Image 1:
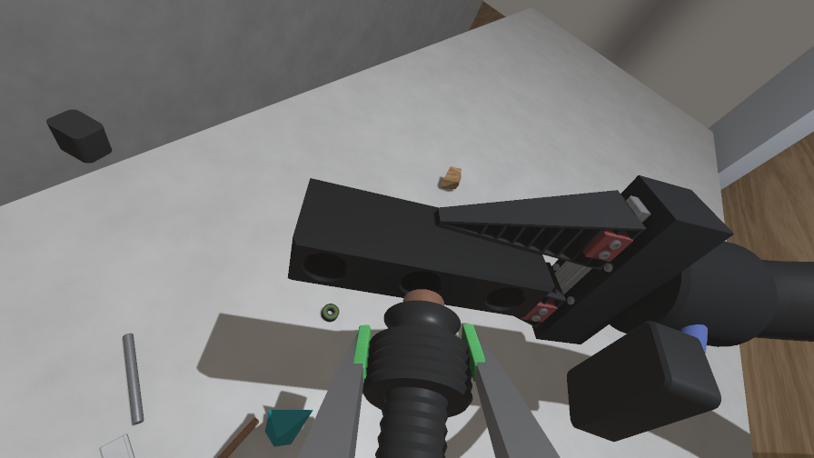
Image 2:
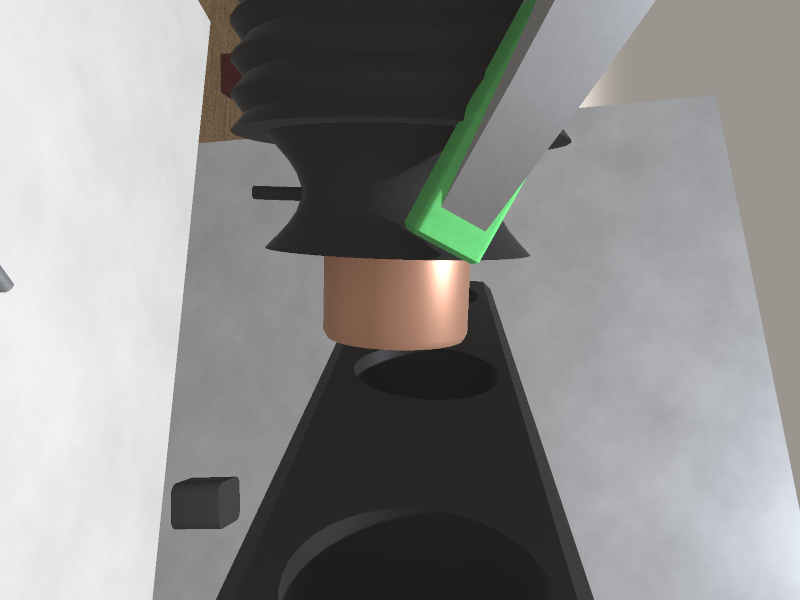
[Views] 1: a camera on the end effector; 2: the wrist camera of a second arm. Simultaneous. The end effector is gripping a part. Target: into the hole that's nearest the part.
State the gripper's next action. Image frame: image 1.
Tilt the part's rear end 7° right, pivoting on its tip. Move the part 0.1 cm left and 0.5 cm toward the camera. Then push it straight in.
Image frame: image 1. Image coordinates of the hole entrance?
[420, 284]
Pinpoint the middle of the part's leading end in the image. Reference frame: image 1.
[423, 301]
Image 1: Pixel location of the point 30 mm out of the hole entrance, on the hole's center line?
[424, 343]
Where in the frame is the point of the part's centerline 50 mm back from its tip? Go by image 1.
[414, 413]
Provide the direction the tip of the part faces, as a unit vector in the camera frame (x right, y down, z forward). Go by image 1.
[0.10, -0.69, 0.71]
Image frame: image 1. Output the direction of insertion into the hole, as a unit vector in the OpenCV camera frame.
[-0.02, -0.71, 0.71]
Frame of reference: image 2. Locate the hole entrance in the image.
[426, 370]
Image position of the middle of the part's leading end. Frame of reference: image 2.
[395, 335]
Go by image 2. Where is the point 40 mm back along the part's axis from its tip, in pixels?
[404, 28]
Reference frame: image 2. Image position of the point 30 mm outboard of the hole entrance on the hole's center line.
[440, 154]
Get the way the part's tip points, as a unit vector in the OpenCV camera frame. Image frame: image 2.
[-0.03, 0.99, 0.14]
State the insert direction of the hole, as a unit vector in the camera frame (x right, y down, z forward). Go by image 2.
[-0.05, 0.97, 0.26]
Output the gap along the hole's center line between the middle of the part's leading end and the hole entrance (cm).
0.6 cm
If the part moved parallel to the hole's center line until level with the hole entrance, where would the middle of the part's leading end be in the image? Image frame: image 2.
[393, 375]
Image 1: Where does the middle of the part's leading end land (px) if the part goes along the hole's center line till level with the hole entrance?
[423, 290]
